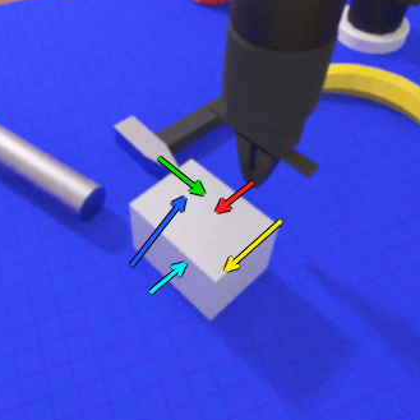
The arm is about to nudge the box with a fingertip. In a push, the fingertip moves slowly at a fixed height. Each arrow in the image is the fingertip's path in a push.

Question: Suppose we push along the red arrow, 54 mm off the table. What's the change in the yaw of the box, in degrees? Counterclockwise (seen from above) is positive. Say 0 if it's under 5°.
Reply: 0
